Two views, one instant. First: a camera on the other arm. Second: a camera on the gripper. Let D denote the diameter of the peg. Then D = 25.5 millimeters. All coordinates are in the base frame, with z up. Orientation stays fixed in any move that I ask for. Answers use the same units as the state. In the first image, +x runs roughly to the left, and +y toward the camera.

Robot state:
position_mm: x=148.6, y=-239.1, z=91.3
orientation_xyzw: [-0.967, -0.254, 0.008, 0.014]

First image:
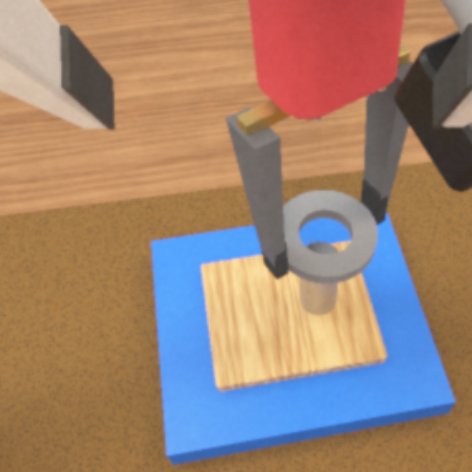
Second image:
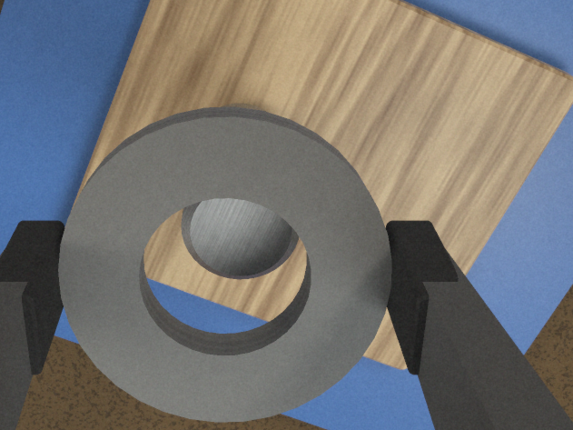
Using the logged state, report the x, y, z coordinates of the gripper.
x=148.6, y=-239.1, z=91.3
